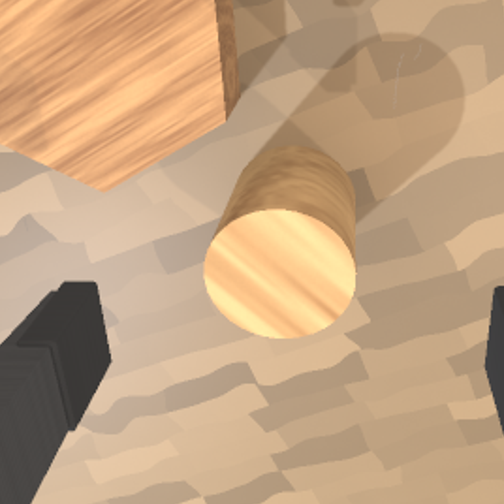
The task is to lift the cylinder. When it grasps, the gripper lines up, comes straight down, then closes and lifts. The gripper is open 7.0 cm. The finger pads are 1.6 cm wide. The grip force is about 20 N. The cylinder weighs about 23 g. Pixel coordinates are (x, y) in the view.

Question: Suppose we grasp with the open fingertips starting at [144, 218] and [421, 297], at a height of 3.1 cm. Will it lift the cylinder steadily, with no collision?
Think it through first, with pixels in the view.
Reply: Way in: clear.
The fingers overlap it by 0.7 cm from their tips.
Width at the pads: 3.4 cm
Once gripped, the pads press on it head-on.
Weight: about 23 g
Center of mass: [288, 235], 0.1 cm horizontally from the middle of where it's gripped
The pads can hold that.
Answer: Yes
